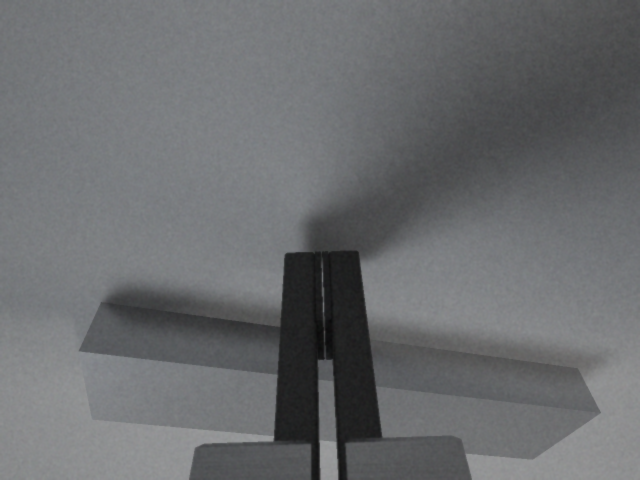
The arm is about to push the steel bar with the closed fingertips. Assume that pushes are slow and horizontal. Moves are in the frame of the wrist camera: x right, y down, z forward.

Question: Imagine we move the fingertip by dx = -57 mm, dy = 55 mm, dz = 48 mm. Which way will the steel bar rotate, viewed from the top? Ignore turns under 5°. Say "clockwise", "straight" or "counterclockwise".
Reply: counterclockwise
